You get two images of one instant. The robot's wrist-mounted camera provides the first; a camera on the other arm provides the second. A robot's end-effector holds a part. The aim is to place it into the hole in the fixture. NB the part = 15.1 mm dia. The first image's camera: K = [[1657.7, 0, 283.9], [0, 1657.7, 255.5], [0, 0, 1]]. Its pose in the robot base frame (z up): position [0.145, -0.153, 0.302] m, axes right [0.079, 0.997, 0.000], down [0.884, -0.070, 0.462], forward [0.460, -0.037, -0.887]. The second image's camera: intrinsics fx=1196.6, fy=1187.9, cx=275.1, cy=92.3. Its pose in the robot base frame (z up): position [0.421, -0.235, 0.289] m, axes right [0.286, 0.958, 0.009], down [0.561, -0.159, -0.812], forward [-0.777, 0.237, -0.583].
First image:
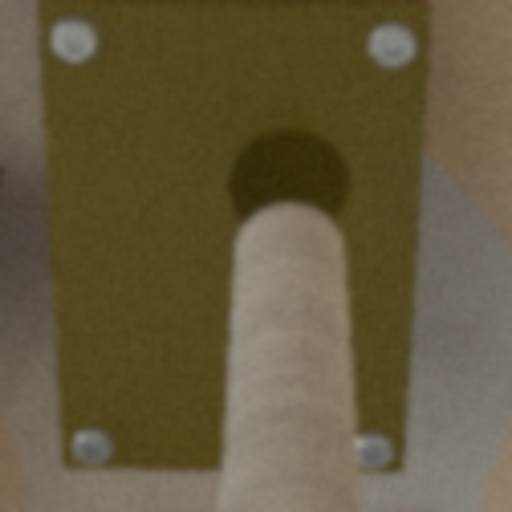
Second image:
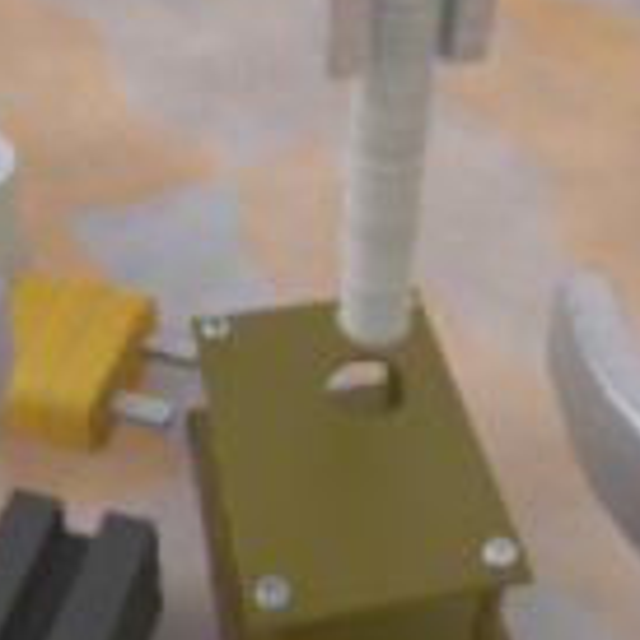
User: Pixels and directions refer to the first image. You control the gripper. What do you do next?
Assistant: It's lined up and straight, so slide it straight in.
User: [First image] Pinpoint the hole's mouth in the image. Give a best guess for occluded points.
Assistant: [289, 186]
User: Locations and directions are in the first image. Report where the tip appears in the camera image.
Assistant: [289, 252]
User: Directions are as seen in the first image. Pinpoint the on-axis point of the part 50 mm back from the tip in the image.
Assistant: [291, 454]
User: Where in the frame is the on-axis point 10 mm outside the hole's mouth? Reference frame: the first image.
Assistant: [289, 215]
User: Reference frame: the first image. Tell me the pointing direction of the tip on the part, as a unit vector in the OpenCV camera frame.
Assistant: [0.00, -0.46, 0.89]
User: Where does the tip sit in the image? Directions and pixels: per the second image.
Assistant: [373, 320]
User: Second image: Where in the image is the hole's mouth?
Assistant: [368, 386]
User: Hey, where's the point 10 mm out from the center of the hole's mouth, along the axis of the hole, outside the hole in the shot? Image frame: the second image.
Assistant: [370, 356]
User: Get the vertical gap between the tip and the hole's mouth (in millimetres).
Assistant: 22 mm
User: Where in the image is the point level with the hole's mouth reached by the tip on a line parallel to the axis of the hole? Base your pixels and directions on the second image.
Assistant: [368, 386]
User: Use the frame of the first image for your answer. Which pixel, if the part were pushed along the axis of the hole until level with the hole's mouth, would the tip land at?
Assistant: [289, 186]
